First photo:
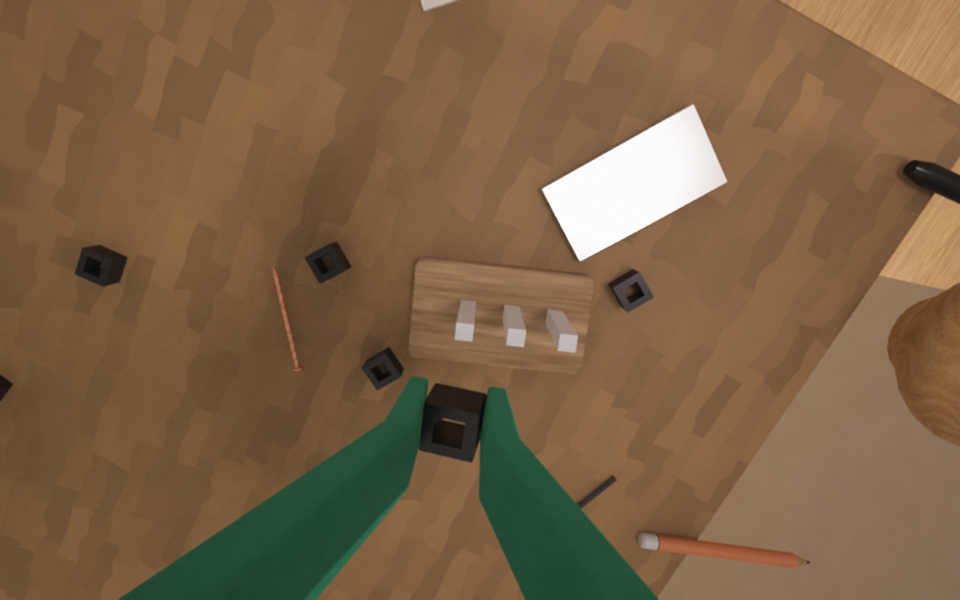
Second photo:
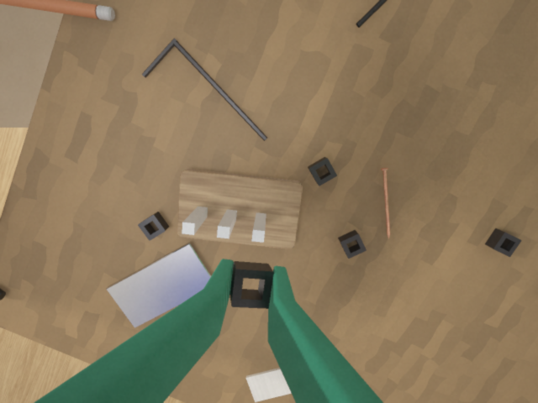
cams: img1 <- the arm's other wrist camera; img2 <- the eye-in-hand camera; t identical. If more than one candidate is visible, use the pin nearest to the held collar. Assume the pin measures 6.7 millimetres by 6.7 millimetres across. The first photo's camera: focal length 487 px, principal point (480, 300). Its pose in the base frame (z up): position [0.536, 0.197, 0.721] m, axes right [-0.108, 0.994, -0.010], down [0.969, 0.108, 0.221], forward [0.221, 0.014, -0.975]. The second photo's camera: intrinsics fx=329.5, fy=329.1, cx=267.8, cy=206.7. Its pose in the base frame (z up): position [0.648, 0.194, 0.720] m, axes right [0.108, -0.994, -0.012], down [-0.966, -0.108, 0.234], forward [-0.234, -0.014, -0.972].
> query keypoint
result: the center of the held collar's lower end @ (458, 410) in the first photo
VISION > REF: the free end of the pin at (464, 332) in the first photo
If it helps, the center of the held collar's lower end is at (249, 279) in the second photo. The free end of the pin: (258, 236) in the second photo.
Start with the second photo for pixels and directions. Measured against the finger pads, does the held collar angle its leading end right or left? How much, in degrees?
10° left
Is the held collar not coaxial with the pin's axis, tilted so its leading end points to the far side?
Yes
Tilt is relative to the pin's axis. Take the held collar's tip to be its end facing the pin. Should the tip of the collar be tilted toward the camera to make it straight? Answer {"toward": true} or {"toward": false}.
{"toward": true}
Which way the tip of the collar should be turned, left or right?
It should be turned to the right.
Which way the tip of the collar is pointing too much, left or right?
It points too much to the left.
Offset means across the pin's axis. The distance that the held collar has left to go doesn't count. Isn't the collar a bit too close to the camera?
Yes
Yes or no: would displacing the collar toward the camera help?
No
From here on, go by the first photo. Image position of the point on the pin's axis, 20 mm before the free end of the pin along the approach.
(461, 349)
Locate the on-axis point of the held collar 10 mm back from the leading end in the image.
(448, 432)
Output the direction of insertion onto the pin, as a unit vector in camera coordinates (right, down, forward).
[0.01, -0.22, 0.98]
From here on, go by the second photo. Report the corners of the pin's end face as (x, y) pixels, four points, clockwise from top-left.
(252, 229), (264, 231), (263, 242), (251, 241)
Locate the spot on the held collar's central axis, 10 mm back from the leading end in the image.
(252, 289)
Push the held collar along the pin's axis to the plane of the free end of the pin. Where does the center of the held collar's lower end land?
(256, 231)
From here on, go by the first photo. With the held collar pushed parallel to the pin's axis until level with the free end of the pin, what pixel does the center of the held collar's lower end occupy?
(466, 339)
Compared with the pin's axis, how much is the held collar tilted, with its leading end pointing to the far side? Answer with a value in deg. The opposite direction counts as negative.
-8
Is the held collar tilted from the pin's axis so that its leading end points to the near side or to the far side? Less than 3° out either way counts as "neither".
Near side
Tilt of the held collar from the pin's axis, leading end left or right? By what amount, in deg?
10° right
